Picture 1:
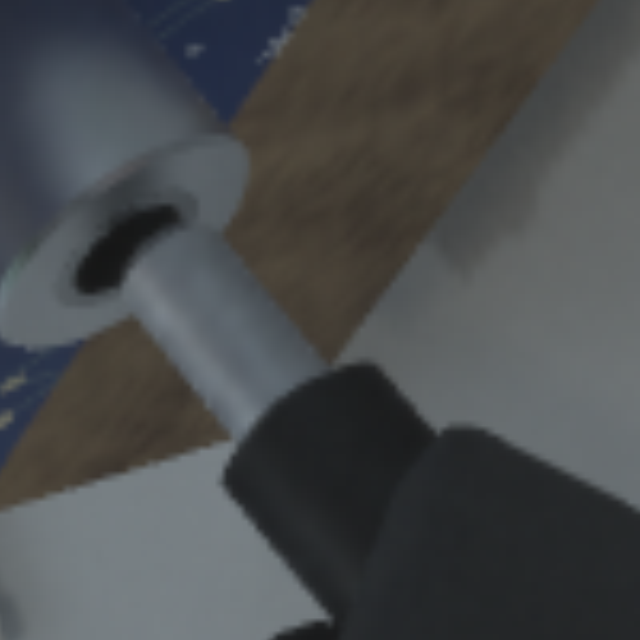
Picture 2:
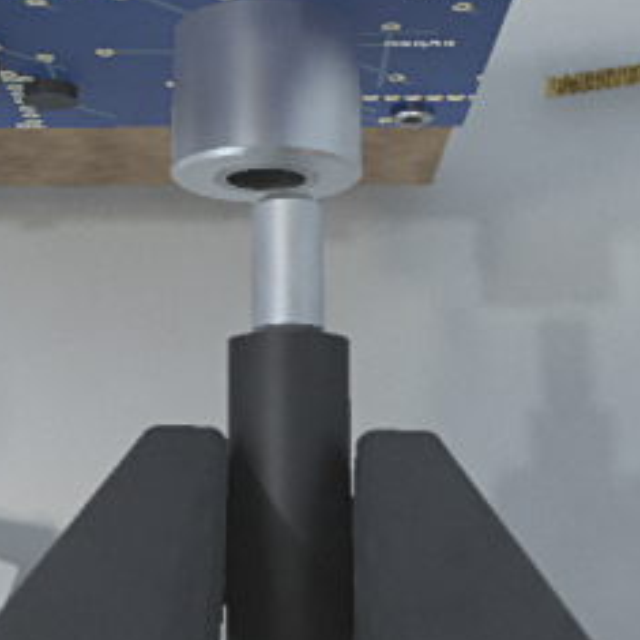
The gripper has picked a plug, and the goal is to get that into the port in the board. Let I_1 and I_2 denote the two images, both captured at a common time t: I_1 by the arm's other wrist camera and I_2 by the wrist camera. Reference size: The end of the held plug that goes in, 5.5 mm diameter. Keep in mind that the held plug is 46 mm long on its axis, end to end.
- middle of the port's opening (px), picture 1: [127, 249]
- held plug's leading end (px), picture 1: [159, 251]
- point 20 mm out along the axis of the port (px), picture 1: [390, 573]
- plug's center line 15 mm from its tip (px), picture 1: [357, 494]
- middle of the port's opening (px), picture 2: [266, 179]
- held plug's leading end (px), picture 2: [287, 197]
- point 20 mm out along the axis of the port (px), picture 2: [266, 444]
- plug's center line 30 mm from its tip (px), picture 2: [289, 613]
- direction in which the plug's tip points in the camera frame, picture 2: [0.00, -0.95, 0.32]
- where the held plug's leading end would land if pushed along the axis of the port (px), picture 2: [287, 178]
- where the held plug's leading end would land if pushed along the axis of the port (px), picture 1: [140, 226]

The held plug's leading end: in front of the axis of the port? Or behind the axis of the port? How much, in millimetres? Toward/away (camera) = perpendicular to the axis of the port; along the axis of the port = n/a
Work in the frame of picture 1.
in front, 1 mm

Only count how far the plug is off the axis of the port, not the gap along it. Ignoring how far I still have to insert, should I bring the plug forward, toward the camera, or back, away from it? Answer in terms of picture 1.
I should bring it back.

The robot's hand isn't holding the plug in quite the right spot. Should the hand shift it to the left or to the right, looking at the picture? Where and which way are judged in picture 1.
It should shift it to the left.

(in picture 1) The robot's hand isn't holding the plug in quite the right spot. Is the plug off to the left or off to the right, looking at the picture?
It's off to the right.

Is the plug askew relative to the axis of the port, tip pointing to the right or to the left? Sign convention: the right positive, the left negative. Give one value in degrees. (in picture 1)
0

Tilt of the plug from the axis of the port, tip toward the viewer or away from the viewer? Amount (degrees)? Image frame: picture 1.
0°
